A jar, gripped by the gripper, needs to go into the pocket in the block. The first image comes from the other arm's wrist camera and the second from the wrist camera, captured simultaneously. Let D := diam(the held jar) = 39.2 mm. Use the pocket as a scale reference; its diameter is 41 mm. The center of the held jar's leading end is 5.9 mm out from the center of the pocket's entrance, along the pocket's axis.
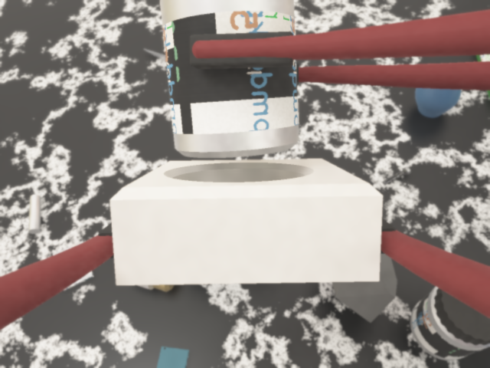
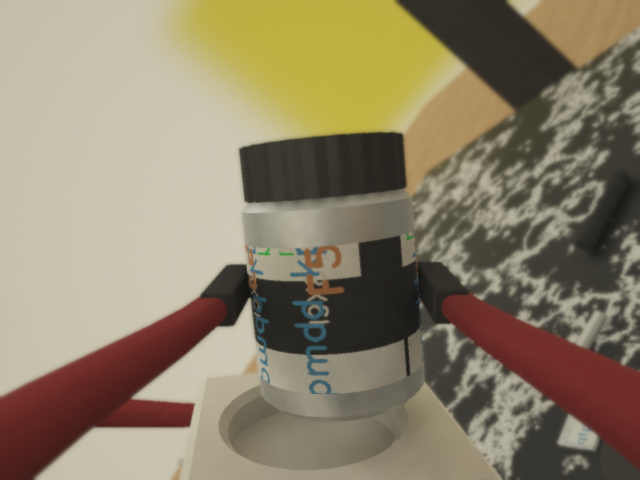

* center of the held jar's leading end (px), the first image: (237,149)
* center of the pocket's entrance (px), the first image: (239,170)
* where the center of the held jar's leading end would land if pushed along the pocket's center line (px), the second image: (343,409)
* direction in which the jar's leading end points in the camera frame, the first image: [0.07, 0.98, 0.21]
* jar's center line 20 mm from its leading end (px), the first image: (233,84)
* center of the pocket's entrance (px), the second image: (313,413)
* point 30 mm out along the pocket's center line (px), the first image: (237,68)
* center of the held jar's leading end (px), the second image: (342,386)
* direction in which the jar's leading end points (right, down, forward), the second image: [0.09, 0.99, 0.12]
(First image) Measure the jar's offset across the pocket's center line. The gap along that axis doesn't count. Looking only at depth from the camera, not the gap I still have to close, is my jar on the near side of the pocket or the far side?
It's on the far side.
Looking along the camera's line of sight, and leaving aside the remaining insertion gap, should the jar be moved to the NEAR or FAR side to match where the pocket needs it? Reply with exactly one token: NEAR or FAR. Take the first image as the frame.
NEAR
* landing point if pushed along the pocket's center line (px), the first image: (238,167)
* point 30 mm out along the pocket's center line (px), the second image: (308,292)
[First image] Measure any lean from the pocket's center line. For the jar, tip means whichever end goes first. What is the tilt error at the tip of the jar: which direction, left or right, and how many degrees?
Right, 3°
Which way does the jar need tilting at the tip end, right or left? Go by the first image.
Left
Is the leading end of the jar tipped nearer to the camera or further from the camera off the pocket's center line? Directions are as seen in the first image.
further
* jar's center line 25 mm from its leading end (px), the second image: (333,285)
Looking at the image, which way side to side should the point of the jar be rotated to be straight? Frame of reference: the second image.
Left
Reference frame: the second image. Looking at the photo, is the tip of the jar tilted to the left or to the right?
To the right.
